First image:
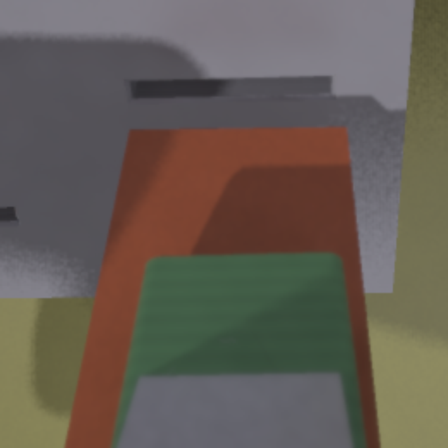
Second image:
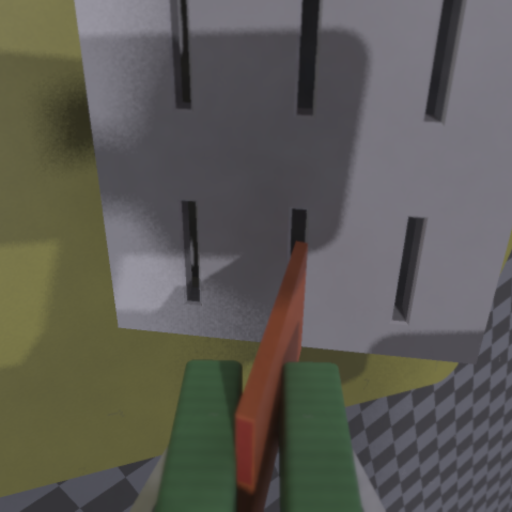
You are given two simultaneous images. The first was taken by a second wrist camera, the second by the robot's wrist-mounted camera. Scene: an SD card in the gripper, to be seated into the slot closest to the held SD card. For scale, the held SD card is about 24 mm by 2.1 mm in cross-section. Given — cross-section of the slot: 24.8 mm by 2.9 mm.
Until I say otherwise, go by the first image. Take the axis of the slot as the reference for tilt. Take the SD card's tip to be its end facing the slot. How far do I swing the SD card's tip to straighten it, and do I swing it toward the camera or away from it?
9°, away from the camera

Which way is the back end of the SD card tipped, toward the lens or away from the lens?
Away from the lens

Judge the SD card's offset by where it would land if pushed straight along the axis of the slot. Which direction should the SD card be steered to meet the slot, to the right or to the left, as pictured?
It should be steered to the left.

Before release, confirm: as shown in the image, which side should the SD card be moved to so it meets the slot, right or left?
Left

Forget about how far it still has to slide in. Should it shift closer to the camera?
No

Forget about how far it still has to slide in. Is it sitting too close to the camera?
Yes

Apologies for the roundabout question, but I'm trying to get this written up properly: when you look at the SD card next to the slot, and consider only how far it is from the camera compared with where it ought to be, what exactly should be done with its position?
Move it farther from the camera
